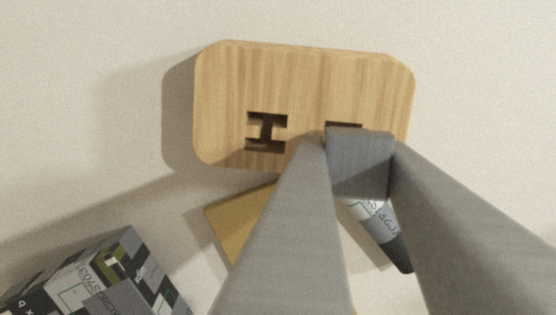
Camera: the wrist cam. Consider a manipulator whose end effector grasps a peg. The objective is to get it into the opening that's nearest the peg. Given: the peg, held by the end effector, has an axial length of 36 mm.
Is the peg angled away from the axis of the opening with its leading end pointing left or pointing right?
Left

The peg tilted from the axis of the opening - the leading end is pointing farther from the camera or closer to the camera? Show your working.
If it were straight, the peg would be seen about 18° from end-on
It's seen about 11° from end-on
Its tail end leans 18 - 11 = 7° closer to the camera, so its leading end points farther from the camera
Answer: Farther

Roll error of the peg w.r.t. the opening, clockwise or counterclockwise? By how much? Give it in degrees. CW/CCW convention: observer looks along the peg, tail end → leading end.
2 deg counterclockwise

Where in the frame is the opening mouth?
[341, 140]

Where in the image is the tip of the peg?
[346, 146]

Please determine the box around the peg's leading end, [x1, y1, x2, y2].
[326, 125, 367, 166]

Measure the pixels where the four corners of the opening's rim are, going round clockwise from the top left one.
[325, 120], [362, 123], [357, 159], [321, 155]

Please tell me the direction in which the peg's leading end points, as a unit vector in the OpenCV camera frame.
[0.05, -0.18, 0.98]

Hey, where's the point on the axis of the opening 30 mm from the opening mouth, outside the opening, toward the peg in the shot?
[349, 168]

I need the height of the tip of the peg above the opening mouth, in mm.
8.5

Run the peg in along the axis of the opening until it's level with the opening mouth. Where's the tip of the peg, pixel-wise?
[344, 139]

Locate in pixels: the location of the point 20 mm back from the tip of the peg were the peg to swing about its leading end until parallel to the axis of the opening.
[352, 165]

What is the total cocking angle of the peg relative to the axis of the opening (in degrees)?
8
